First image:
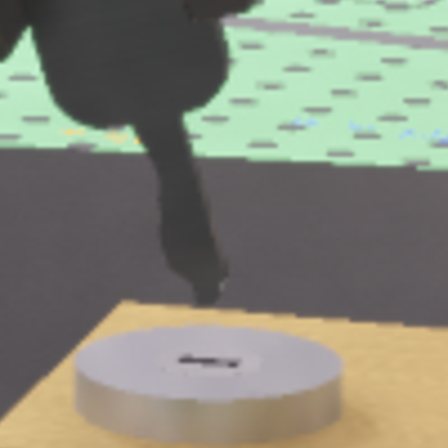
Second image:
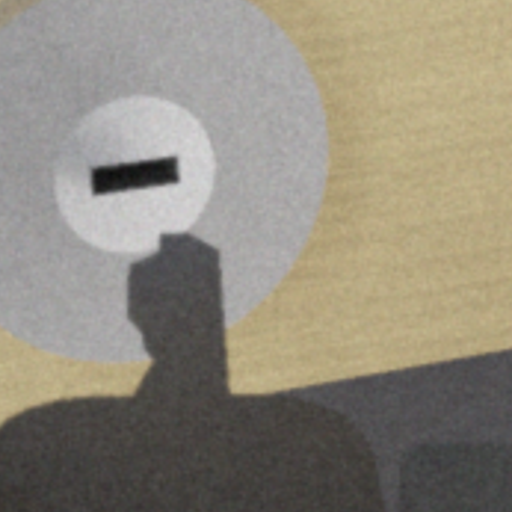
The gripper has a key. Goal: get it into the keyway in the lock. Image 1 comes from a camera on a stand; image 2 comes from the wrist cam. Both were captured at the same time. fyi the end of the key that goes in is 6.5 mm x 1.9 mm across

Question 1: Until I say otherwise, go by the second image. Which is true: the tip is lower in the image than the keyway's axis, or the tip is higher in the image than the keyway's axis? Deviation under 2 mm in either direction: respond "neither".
Lower

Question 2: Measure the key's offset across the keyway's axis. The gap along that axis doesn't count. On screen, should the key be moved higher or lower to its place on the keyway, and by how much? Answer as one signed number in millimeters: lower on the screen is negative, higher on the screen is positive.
+2.7 mm

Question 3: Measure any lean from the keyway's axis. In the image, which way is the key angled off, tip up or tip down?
Tip up

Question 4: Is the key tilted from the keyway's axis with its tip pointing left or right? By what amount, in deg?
Right, 16 degrees

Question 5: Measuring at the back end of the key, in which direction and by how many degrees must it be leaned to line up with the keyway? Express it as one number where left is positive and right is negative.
-16°

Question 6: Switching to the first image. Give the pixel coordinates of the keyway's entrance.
(209, 362)

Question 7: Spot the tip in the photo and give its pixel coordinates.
(208, 303)

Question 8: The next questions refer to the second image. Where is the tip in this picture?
(172, 243)

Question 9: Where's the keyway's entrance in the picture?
(135, 175)

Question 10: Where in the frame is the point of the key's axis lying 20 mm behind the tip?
(174, 391)

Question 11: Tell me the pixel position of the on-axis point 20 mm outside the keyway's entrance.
(214, 273)

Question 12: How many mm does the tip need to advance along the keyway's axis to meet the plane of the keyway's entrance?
7.8 mm

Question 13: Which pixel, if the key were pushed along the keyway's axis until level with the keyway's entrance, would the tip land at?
(144, 207)

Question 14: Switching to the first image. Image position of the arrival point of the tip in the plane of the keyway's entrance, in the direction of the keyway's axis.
(208, 368)

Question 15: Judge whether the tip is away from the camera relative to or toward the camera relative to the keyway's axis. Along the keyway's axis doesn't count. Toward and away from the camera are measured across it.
Toward

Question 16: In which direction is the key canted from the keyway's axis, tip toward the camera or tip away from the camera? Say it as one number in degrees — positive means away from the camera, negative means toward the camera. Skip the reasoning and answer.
0
